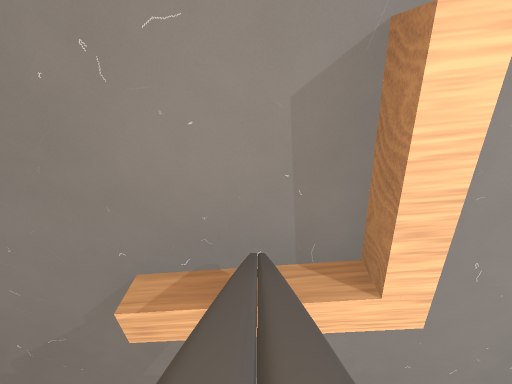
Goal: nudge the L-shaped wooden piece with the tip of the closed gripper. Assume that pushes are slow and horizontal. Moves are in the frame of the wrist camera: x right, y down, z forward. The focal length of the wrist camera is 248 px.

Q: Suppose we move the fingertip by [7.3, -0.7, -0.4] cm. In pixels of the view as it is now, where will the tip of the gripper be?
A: [419, 251]

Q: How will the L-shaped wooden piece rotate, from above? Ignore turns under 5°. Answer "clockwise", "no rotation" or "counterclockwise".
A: no rotation

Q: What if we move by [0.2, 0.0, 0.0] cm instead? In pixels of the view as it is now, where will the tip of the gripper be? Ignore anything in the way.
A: [261, 263]
